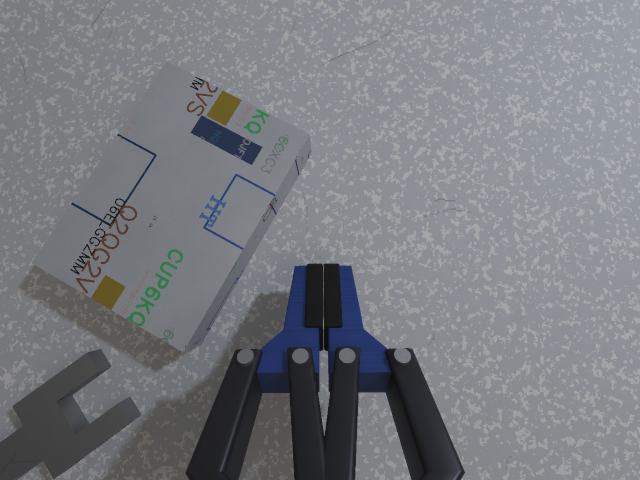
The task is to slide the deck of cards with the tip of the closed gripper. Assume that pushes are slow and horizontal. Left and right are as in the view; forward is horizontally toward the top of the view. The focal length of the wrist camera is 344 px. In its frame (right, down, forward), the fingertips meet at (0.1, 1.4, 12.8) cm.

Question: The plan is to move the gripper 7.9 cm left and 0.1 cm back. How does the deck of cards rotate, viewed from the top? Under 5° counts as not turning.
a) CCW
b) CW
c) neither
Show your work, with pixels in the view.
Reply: The push goes from (323, 276) to (110, 280).
In the view, it goes mostly left.
The center of mass is at (184, 203). Projected to the push's height, it's at (178, 200).
The push's line passes below the center of mass.
Pushing left, below the center of mass, turns it clockwise.
Answer: b
